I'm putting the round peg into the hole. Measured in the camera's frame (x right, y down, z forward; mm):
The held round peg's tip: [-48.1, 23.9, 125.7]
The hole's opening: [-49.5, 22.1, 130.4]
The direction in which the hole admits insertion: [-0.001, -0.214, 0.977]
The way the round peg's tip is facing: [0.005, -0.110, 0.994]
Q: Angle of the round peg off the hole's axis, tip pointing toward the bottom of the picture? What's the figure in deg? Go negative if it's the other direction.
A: 6

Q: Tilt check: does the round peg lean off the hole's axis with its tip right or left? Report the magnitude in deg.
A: 0 degrees

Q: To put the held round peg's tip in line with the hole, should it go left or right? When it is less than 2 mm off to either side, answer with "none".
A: none

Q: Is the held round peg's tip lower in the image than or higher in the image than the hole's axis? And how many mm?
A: 1 mm lower
